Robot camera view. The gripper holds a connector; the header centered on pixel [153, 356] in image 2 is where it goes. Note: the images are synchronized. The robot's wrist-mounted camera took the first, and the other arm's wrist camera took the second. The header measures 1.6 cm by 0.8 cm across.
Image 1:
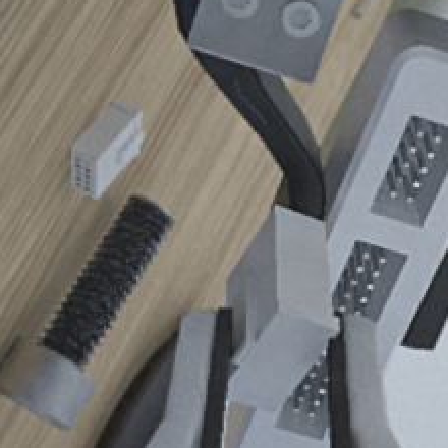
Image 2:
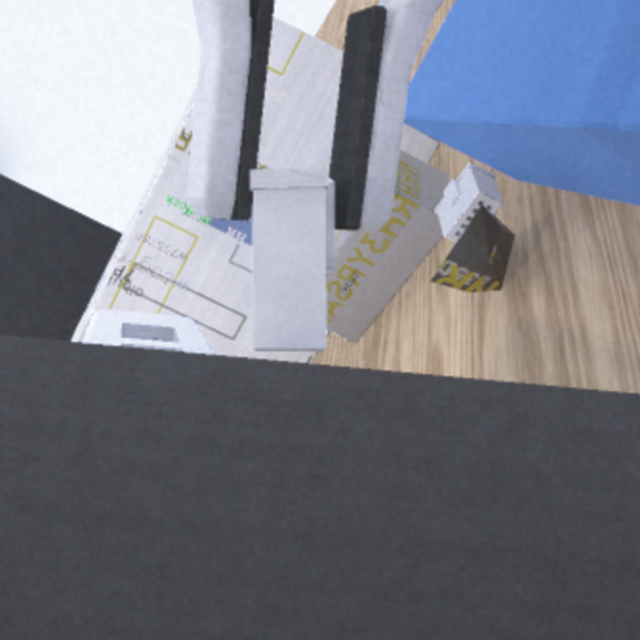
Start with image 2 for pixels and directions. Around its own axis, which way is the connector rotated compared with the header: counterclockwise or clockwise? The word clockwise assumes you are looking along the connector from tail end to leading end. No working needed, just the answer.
clockwise
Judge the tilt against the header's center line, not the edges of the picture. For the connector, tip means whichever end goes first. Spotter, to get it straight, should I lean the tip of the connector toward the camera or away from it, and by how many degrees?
Away from the camera, 8°
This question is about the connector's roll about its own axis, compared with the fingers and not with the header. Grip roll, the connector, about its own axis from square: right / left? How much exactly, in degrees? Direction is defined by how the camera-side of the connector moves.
25° left
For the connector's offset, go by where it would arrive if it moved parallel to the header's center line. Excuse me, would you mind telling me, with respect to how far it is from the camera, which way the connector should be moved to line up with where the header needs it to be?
Farther from the camera
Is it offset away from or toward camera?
Toward
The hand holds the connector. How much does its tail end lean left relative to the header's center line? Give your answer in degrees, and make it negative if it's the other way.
6
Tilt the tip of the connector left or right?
Left
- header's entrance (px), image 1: [362, 291]
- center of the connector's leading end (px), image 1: [274, 249]
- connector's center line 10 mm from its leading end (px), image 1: [275, 305]
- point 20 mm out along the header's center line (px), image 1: [373, 391]
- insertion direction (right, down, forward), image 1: [0.02, -0.38, 0.93]
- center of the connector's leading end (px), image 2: [286, 350]
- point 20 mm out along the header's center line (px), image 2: [170, 187]
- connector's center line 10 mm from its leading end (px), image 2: [286, 263]
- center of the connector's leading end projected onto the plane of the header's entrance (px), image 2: [284, 374]
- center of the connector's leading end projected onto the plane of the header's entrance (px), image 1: [274, 238]
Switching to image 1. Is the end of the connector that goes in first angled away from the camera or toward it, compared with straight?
toward
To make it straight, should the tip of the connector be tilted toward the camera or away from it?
The tip should be tilted 10° away from the camera.
